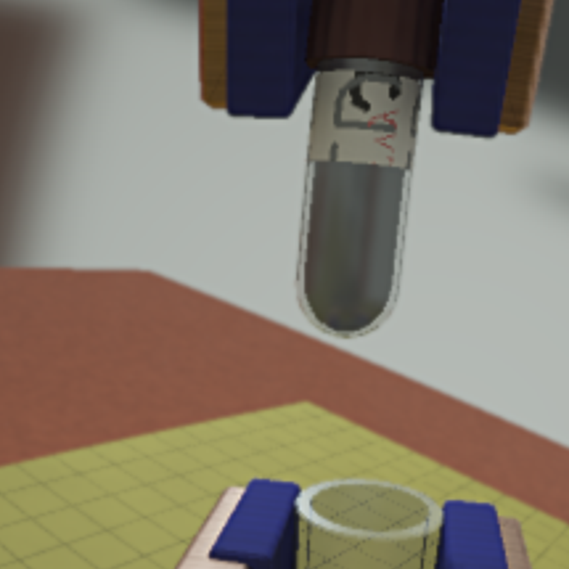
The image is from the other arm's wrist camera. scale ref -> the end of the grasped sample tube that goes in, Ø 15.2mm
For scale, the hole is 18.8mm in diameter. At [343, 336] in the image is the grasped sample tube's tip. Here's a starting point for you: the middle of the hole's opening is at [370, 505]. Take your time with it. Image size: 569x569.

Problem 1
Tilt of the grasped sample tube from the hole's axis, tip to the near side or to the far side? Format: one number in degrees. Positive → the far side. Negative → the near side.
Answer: 0
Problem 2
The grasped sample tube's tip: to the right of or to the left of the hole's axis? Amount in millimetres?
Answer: left, 6 mm
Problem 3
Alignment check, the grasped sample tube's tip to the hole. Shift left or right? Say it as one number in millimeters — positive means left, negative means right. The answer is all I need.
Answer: -6
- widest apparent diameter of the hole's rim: 120 px
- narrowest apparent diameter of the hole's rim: 46 px
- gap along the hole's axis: 26 mm
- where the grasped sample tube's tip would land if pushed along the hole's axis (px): [329, 499]
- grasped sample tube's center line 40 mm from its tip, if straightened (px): [372, 65]
